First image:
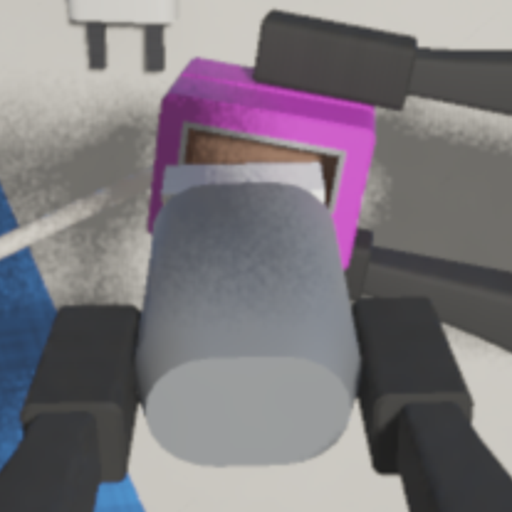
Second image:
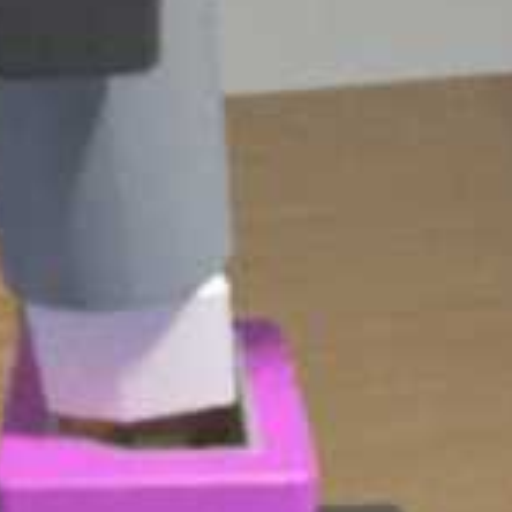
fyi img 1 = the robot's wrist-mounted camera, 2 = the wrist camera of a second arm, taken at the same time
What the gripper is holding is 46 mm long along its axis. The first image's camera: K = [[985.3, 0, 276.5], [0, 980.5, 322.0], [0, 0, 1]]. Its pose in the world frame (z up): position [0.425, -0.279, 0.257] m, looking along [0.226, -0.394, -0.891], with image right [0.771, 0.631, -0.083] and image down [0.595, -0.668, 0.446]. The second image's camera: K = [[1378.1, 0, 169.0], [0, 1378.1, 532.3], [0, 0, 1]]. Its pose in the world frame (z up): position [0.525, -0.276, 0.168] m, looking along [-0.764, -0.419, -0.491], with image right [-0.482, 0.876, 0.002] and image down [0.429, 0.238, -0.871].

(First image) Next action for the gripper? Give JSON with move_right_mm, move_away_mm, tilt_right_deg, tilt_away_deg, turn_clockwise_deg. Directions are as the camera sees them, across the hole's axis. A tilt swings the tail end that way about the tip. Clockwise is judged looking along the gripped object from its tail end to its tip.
{"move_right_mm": 0.9, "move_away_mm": -2.3, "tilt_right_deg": -9, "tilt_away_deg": -4, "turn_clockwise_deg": 9}

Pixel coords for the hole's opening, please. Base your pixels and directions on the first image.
[256, 186]

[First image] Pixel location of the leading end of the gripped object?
[243, 206]

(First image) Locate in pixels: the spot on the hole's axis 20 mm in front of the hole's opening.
[239, 242]

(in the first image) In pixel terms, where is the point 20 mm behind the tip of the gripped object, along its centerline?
[245, 280]

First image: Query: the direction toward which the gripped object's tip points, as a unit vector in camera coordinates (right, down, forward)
[-0.04, -0.55, 0.83]

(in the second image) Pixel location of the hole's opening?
[151, 389]

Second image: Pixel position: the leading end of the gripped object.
[121, 348]

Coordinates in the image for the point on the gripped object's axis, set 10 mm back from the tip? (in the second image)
[105, 224]

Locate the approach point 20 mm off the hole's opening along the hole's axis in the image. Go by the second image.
[144, 115]

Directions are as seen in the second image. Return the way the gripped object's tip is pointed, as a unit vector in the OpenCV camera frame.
[0.09, 0.79, 0.61]

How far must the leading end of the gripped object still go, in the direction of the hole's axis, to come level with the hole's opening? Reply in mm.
2.8 mm

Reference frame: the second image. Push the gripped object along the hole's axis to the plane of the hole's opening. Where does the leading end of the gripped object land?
[123, 383]

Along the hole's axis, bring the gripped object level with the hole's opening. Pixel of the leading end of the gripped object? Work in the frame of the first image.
[246, 199]
